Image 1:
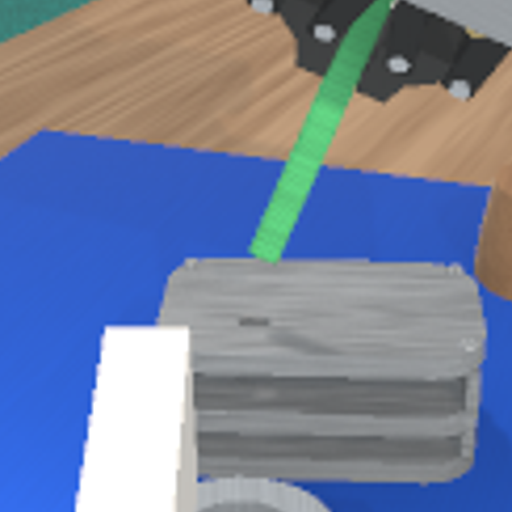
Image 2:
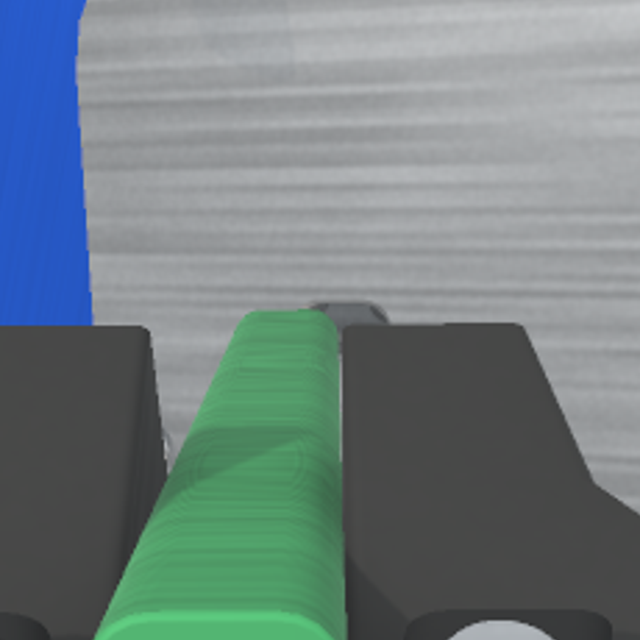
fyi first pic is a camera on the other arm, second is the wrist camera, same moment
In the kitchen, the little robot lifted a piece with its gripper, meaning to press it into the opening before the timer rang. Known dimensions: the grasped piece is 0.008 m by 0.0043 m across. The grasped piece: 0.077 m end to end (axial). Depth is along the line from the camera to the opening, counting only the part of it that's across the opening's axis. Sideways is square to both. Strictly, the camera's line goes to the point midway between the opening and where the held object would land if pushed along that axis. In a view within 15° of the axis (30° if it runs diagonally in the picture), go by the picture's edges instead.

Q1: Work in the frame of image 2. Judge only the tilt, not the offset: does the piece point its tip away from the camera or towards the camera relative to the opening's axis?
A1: Away
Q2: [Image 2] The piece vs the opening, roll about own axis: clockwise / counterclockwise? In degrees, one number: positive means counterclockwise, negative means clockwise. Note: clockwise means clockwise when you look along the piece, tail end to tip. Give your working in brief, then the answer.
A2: Across its tip, its midline runs from [235, 337] to [337, 336]
Matched to the opening, that would run from [235, 338] to [337, 335]
So it's rolled about 2° clockwise
Answer: -2
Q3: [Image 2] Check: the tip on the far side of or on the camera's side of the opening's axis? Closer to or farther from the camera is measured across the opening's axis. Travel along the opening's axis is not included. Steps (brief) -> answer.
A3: Image 2: tip at [286, 337], opening at [342, 330]
Image 1: tip at [263, 256], opening at [254, 321]
Let g be the gap along the axis, d the offset away from image 2's camera, and s the offset downward in image 2
s ≈ -1.3 mm
In image 2 it looks 4.2 mm out along the axis: 0.4 g + 0.92 d + 0.01 s = 4.2
In image 1 it looks 16.2 mm out along the axis: 0.88 g - 0.16 d - 0.44 s = 16.2
Solving: g = 17.2 mm, d = -2.9 mm
Answer: Camera's side
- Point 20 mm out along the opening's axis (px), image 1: [254, 250]
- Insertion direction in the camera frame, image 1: [-0.01, 0.87, 0.50]
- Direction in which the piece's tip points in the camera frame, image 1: [-0.38, 0.81, 0.45]
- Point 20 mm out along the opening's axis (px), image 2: [247, 372]
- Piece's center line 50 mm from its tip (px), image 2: [256, 480]
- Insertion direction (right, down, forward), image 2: [0.37, -0.18, 0.91]
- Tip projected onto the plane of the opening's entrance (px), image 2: [364, 304]
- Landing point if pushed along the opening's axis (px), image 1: [263, 317]
